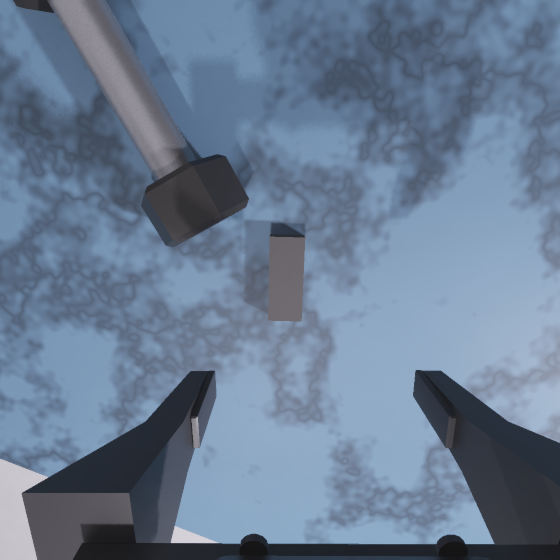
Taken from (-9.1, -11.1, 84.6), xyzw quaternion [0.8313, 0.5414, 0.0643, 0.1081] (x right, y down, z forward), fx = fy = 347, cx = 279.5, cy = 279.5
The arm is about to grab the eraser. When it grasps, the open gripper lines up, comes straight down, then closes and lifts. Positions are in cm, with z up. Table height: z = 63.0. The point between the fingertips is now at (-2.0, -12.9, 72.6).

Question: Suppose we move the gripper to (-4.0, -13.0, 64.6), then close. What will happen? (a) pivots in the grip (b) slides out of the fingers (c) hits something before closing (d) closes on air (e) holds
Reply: d

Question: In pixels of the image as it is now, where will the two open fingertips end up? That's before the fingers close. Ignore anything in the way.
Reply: (226, 284) and (353, 284)

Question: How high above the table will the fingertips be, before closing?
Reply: 1.6 cm

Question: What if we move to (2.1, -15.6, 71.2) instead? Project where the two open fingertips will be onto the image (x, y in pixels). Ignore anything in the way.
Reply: (209, 460) and (375, 460)

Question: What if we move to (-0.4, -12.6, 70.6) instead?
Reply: (247, 385) and (416, 385)

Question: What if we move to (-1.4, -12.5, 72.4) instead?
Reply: (234, 390) and (428, 389)
